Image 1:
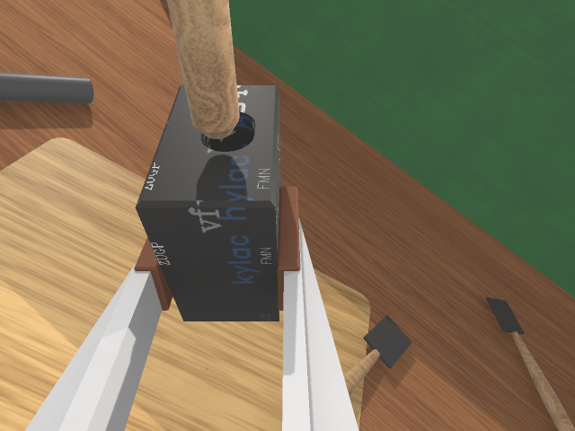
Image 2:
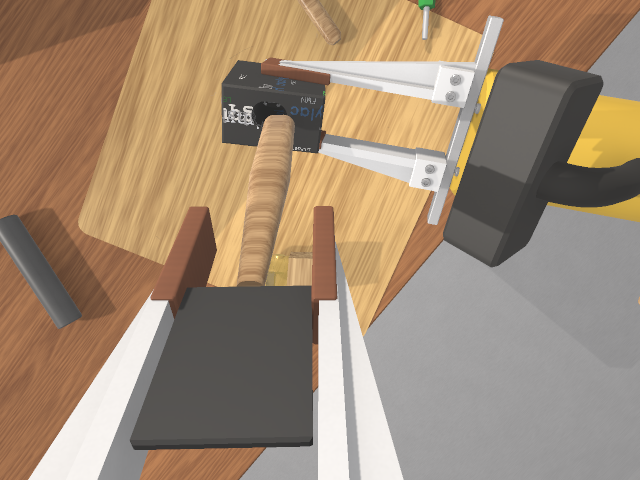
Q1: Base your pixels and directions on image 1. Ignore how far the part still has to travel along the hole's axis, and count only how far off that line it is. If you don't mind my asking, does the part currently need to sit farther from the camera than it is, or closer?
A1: farther
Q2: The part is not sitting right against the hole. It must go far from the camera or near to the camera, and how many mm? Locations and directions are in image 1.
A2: Far from the camera, by 5.1 mm.
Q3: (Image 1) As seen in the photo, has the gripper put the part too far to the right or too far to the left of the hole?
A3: It has put it too far to the left.
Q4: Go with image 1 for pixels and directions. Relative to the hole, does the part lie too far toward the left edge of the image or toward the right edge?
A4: It lies too far toward the left edge.
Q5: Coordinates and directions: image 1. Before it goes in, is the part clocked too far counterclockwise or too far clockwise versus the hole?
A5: counterclockwise
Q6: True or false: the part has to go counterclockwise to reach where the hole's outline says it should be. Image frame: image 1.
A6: False.
